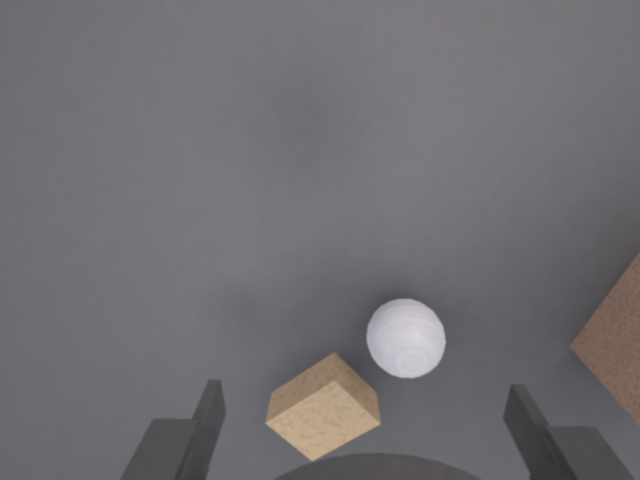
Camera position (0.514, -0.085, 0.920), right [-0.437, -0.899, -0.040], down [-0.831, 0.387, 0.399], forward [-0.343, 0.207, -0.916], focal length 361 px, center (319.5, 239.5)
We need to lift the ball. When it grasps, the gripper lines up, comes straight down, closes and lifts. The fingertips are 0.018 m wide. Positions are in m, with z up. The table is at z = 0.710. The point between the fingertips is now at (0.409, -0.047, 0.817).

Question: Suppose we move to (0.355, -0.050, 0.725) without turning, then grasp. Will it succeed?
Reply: Yes.
